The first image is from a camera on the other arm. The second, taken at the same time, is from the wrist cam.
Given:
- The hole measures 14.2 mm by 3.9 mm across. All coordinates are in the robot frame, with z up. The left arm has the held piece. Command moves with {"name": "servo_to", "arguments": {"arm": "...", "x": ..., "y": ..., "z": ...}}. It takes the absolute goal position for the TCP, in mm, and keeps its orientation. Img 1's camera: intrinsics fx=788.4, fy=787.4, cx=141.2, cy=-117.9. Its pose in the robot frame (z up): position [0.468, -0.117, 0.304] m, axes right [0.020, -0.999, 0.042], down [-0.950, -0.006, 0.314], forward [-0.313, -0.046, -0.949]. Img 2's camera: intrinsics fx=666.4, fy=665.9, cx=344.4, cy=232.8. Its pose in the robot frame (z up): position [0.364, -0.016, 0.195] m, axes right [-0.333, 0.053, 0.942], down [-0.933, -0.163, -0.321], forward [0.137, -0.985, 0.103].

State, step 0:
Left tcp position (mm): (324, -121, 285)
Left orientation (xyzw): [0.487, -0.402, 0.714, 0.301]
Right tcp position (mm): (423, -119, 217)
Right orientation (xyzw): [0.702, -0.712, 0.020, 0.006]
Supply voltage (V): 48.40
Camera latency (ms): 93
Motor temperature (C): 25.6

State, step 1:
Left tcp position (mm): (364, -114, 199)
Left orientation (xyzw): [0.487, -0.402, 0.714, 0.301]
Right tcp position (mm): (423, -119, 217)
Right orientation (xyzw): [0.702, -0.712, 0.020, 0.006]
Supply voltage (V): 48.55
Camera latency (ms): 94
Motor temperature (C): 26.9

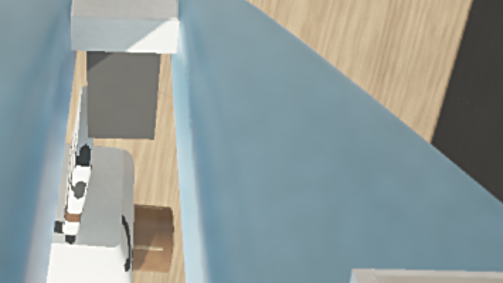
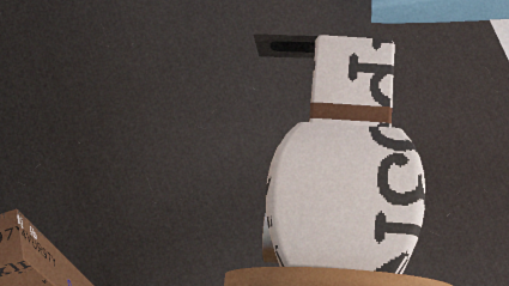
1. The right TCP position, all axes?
(423, -119, 217)
